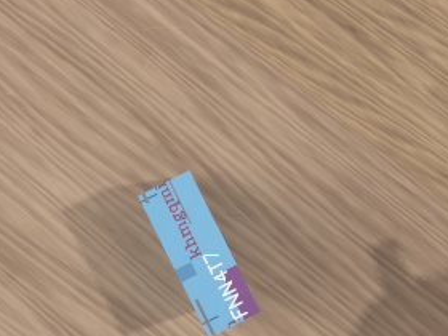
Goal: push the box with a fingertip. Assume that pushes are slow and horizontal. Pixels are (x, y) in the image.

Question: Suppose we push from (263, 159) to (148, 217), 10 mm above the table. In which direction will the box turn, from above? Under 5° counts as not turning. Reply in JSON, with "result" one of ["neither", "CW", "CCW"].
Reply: {"result": "CCW"}
